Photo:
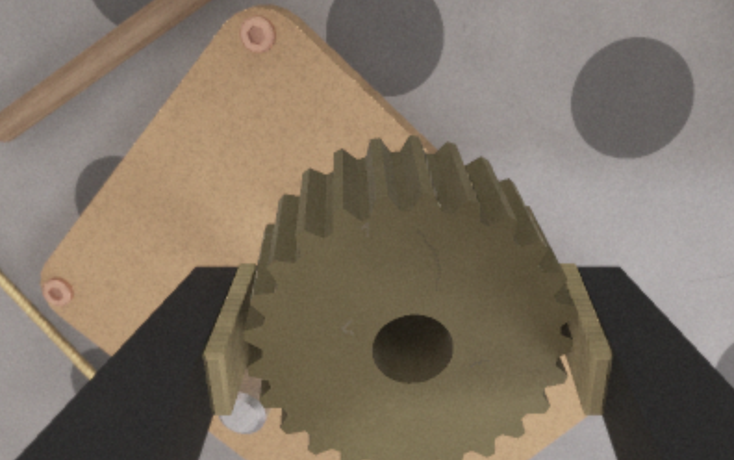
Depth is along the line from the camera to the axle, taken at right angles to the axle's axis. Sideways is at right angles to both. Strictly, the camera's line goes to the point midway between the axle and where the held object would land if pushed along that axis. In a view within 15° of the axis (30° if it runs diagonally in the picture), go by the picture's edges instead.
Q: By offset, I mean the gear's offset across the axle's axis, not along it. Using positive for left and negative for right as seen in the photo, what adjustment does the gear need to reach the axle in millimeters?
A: +12.6 mm
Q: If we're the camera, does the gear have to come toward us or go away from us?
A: away from us
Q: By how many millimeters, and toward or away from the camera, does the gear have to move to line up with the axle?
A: 36.0 mm away from the camera.
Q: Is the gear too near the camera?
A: Yes
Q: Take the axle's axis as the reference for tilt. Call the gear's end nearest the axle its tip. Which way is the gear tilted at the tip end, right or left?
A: Left
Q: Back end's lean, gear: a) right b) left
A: a
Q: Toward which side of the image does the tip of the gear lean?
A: Left
